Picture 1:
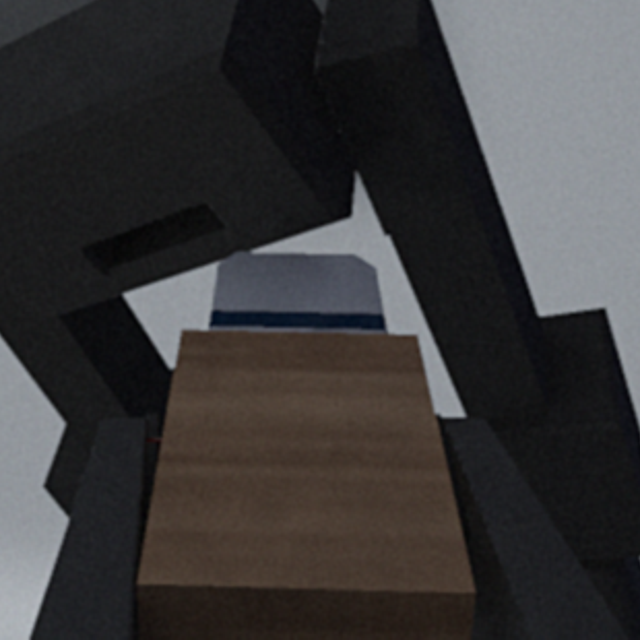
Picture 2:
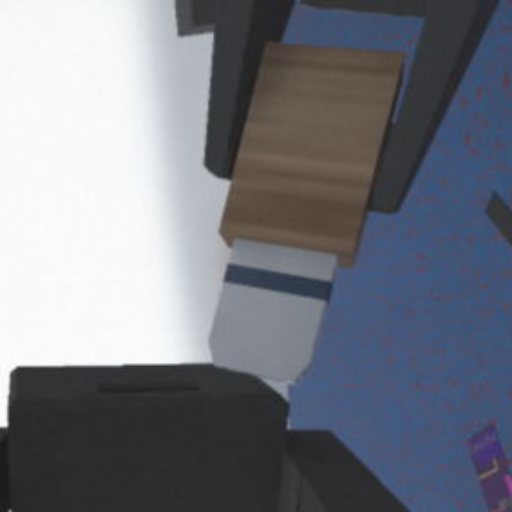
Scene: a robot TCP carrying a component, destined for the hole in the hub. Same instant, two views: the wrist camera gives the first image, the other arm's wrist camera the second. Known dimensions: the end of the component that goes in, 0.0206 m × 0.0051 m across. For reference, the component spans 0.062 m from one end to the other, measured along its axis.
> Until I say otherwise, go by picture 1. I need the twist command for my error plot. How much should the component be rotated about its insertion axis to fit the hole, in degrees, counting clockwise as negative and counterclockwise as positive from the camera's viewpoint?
31°

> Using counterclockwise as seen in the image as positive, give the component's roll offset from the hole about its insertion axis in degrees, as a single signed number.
-31

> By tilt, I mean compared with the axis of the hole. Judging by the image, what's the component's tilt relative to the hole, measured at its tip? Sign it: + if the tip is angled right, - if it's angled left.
-3°

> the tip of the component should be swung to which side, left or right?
right

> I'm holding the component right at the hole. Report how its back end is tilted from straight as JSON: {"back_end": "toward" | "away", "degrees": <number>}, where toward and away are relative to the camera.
{"back_end": "toward", "degrees": 21}

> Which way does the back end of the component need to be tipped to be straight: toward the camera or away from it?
The back end needs to be tipped away from the camera.

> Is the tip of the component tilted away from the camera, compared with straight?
Yes

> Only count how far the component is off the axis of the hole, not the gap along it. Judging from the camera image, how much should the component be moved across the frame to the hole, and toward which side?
20 mm toward the left

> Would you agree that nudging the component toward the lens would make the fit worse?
Yes

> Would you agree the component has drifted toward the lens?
Yes

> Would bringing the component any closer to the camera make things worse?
Yes
